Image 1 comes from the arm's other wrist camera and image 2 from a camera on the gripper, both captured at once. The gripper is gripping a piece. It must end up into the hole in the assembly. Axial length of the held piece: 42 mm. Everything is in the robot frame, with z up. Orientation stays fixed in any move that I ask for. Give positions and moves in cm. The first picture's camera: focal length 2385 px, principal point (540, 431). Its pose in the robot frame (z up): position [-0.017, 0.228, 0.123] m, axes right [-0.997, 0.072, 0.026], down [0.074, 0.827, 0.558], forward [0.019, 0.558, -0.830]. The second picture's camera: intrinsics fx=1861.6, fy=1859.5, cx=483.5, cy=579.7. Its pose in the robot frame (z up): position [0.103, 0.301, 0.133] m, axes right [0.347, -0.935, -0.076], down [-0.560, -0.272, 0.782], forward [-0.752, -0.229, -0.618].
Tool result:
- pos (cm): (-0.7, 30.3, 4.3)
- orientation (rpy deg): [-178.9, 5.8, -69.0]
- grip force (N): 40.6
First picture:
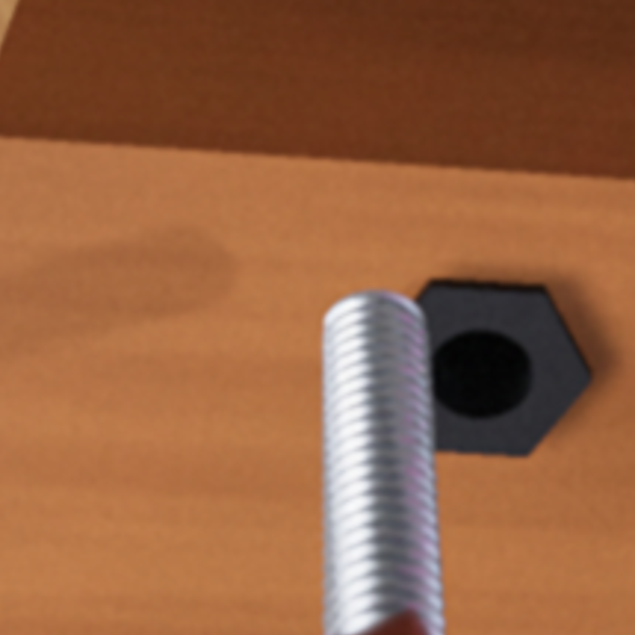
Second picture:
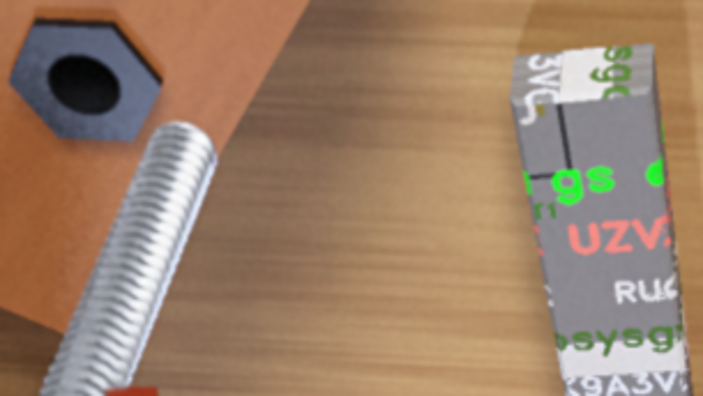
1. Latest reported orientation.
[-178.9, 5.8, -69.0]

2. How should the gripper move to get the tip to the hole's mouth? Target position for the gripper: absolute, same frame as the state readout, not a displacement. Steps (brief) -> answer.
Now at (-0.7, 30.3, 4.3)
Move by (-0.5, 1.0, -1.0)
x: -0.7 - 0.5 = -1.2
y: 30.3 + 1.0 = 31.3
z: 4.3 - 1.0 = 3.3
=> (-1.2, 31.3, 3.3)
